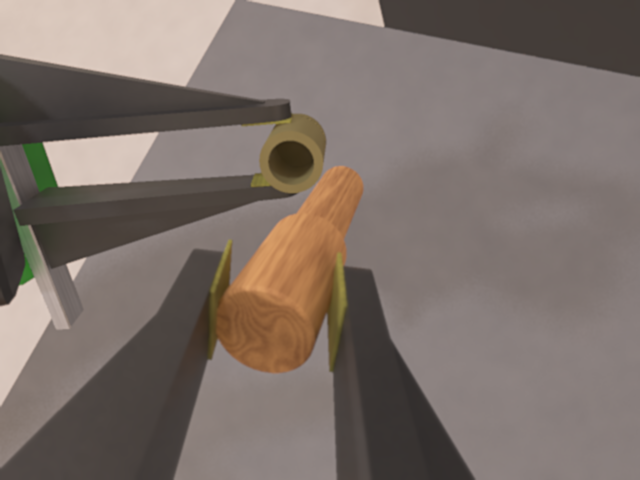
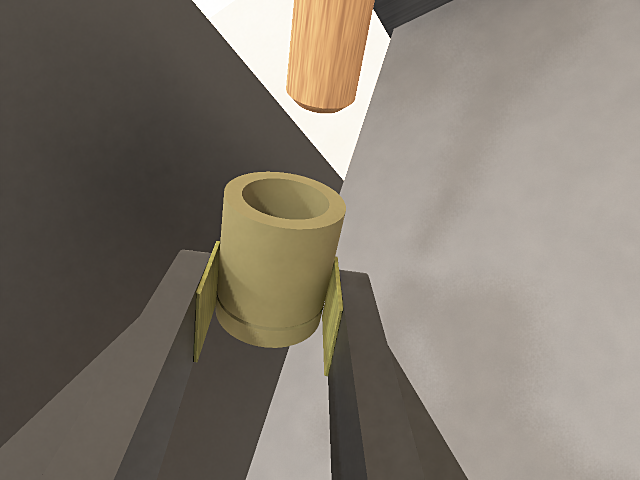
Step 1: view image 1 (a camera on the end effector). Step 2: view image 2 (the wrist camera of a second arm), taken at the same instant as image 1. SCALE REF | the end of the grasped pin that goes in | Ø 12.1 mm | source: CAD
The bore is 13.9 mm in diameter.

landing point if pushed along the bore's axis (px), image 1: x=343, y=171
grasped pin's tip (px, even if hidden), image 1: x=342, y=185
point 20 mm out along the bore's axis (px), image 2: x=306, y=66
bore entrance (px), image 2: x=286, y=197
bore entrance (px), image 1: x=291, y=163
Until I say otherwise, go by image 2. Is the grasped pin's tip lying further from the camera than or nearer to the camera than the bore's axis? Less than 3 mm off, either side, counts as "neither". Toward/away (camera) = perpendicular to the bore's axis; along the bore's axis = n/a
further
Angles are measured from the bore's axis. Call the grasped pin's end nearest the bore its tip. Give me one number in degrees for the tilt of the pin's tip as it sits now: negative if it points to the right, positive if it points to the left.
-2°
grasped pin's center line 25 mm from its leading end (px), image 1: x=323, y=220
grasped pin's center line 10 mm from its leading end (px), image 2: x=327, y=43
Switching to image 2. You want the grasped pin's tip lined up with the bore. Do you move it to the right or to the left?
left
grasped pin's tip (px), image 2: x=319, y=102
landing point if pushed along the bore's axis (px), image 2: x=308, y=164
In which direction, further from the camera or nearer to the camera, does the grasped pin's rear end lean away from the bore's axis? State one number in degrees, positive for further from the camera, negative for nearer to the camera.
-10
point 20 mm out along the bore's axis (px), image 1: x=282, y=187
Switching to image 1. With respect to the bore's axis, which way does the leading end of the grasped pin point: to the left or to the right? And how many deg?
right, 10°
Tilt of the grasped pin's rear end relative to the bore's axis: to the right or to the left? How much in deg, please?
left, 10°
